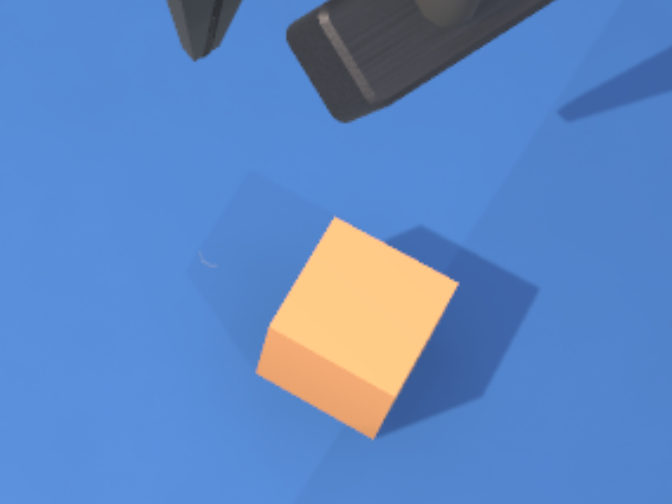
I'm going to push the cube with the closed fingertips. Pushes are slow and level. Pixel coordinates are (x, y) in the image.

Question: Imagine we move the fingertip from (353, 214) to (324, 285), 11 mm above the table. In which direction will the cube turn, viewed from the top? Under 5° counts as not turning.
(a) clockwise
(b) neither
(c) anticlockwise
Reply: c

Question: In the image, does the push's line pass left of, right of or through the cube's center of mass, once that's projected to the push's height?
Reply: Left of it
